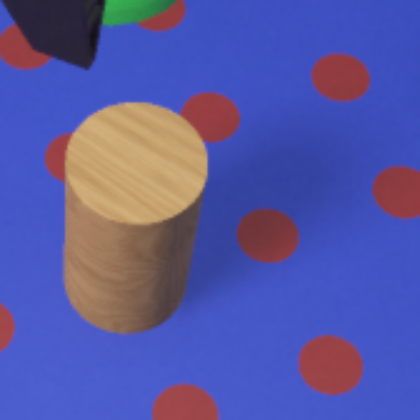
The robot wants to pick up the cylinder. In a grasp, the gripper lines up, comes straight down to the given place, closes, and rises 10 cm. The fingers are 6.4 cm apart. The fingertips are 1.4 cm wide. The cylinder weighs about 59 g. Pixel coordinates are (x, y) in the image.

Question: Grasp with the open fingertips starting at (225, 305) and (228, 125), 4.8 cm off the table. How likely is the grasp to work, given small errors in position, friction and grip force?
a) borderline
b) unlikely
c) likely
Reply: b
